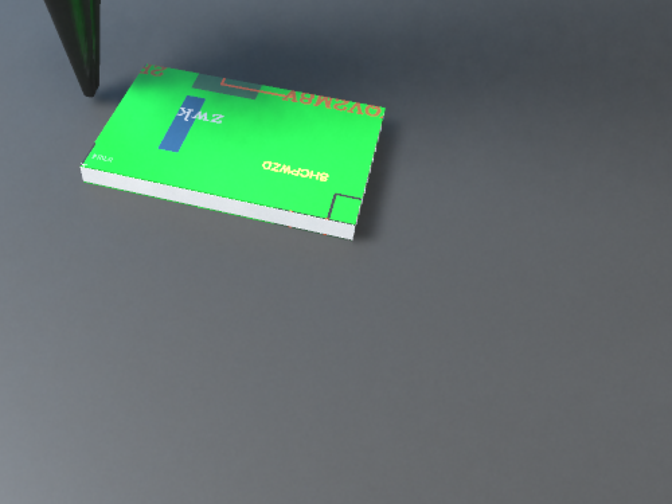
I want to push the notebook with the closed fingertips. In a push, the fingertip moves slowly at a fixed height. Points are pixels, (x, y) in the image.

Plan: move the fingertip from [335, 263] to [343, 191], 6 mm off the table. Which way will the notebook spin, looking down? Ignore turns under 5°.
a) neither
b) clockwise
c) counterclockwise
c
